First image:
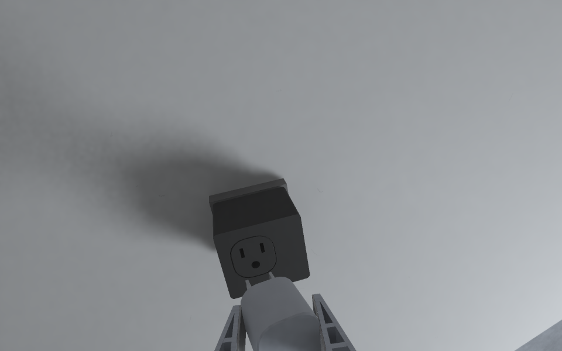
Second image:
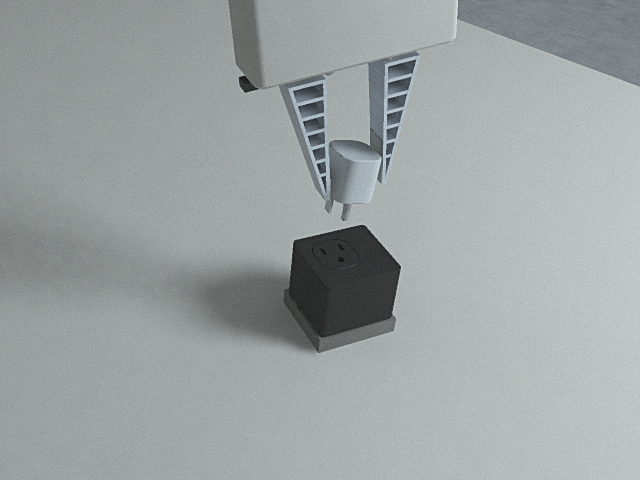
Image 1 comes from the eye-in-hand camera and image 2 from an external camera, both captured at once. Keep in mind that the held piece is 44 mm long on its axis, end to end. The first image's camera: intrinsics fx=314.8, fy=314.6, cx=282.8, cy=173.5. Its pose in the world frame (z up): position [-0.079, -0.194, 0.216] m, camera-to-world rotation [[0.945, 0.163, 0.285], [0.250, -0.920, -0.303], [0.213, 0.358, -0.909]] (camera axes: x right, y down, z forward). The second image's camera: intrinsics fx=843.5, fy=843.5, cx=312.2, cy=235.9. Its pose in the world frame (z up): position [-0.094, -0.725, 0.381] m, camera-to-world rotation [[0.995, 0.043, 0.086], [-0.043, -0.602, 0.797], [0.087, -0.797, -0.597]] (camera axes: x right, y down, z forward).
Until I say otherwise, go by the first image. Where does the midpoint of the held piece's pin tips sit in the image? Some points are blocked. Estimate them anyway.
(260, 289)
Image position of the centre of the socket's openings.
(253, 257)
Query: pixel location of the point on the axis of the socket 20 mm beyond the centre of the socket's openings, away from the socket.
(258, 278)
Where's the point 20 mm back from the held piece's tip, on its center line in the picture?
(272, 312)
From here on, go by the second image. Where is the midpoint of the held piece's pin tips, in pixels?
(340, 215)
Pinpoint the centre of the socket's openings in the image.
(335, 254)
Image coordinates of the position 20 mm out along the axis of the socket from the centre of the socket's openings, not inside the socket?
(339, 228)
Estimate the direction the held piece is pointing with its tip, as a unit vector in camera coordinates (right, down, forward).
[-0.19, 0.87, 0.45]
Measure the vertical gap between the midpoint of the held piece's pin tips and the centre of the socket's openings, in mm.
29.7 mm
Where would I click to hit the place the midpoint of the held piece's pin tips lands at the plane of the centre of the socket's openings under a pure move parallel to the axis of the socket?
(335, 253)
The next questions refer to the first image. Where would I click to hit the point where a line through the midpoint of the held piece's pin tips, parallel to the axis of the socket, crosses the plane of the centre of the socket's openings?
(253, 255)
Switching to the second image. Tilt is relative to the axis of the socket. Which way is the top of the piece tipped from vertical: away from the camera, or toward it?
away
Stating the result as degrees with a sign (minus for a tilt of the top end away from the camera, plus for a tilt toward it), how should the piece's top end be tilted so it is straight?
+9.7°
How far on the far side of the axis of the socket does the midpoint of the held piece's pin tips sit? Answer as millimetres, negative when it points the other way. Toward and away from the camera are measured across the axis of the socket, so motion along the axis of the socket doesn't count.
0.9
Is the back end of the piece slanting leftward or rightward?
It slants rightward.
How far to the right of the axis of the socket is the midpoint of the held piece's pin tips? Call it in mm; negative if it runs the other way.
-0.5
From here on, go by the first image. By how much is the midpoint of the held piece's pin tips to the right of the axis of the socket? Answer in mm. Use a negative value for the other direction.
0.0
